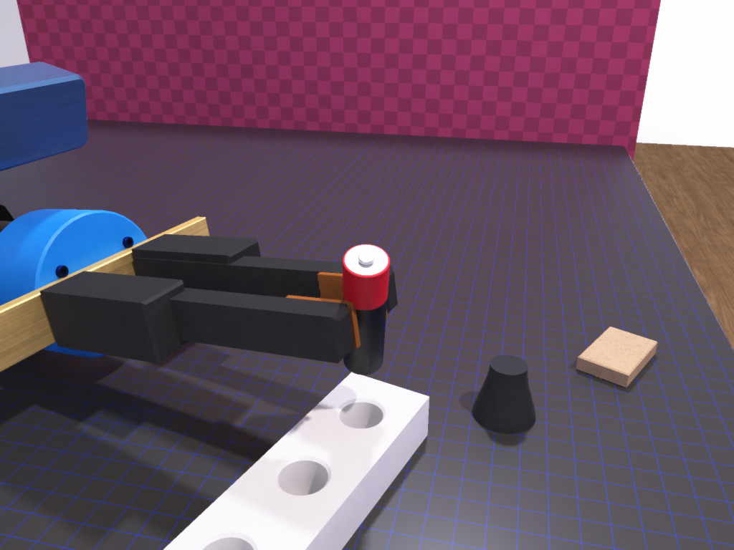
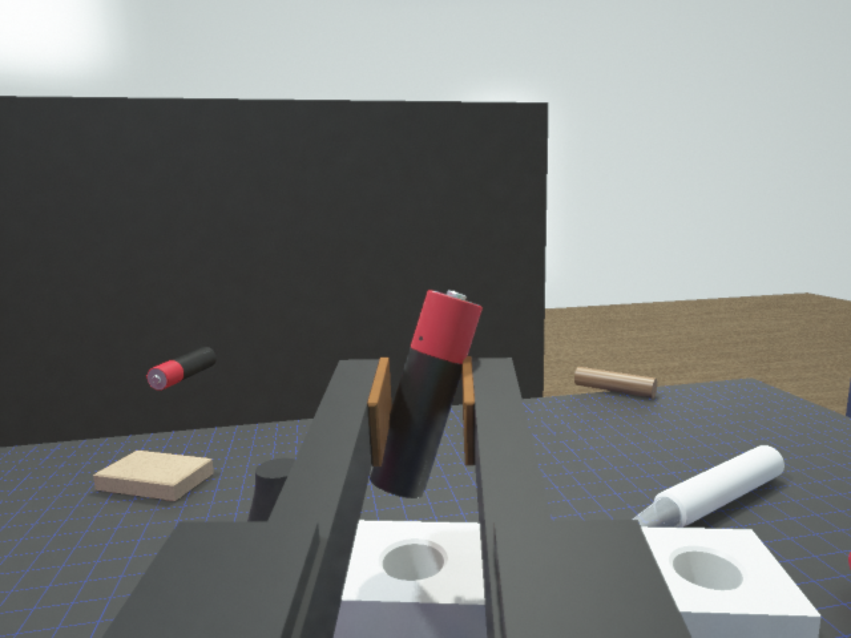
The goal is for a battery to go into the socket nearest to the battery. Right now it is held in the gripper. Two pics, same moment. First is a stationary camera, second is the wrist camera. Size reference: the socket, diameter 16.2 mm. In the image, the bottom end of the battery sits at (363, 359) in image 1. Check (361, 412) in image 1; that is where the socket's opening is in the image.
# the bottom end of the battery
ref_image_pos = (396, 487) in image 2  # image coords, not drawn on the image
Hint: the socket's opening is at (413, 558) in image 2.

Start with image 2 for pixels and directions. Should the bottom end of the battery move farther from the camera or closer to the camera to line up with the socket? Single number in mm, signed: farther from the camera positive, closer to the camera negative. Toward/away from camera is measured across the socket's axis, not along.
+1
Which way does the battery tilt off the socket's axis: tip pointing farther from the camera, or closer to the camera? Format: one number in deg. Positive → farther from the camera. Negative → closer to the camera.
-9
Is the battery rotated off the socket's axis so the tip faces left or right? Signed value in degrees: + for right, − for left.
-19
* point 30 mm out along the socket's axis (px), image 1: (360, 342)
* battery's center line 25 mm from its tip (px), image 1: (364, 313)
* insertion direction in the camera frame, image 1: [0.00, 0.91, 0.42]
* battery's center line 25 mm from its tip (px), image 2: (425, 393)
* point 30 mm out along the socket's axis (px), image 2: (409, 451)
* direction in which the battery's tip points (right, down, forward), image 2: [-0.30, 0.95, 0.02]
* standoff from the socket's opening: 21 mm
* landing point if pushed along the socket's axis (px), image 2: (399, 560)
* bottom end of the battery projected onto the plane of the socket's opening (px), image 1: (363, 406)
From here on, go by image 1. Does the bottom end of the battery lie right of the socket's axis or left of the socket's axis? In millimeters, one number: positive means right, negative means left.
+1
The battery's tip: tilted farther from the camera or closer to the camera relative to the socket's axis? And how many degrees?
21 degrees farther
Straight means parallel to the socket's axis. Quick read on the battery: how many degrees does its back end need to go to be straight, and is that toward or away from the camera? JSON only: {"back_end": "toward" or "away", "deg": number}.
{"back_end": "away", "deg": 21}
